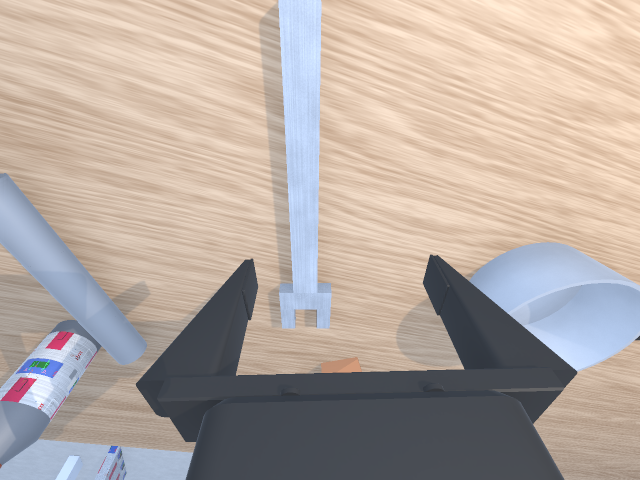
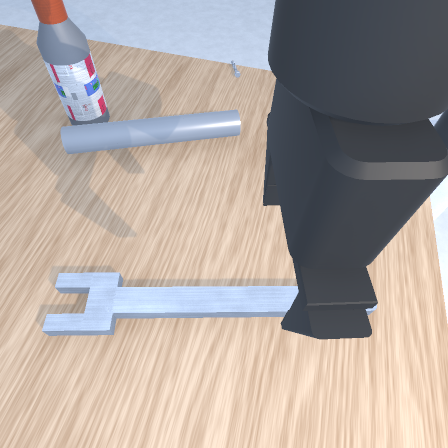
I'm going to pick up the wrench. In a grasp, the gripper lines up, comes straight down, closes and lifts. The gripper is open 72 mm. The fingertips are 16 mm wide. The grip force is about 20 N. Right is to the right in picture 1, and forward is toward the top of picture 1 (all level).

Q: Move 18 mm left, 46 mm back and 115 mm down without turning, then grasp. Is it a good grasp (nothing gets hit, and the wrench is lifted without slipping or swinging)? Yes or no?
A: Yes

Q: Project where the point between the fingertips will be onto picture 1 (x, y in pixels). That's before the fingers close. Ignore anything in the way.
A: (306, 223)

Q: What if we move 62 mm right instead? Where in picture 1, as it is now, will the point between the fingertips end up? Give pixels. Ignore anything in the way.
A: (486, 269)

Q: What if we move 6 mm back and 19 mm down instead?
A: (337, 255)
